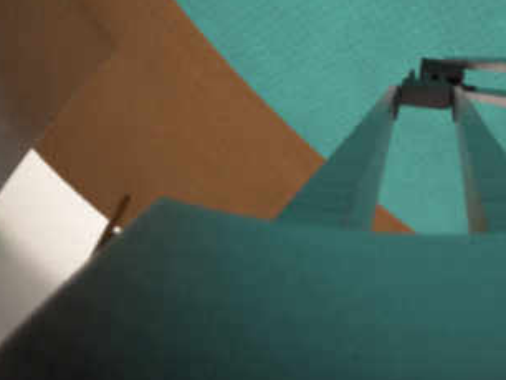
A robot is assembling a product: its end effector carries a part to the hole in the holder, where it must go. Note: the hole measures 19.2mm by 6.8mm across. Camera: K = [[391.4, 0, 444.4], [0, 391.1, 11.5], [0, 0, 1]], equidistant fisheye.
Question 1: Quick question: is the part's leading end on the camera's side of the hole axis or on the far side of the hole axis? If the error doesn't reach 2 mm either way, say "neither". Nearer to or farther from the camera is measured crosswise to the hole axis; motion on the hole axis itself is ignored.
camera's side
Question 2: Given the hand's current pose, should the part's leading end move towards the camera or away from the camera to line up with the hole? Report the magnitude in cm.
0.36 cm away
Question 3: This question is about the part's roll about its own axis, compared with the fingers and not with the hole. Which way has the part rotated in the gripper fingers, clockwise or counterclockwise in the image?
Clockwise
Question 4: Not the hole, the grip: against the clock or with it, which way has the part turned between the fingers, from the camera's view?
with
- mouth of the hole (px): [441, 82]
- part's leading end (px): [426, 76]
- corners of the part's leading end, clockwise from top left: [411, 69], [443, 72], [441, 84], [410, 80]
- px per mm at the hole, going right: 1.9
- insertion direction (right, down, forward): [-0.03, -0.10, 0.99]
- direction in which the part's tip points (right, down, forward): [-0.03, -0.10, 0.99]
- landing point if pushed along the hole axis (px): [426, 75]
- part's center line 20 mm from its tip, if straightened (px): [425, 87]
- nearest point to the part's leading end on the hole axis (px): [441, 83]
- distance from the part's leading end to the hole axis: 0.85 cm
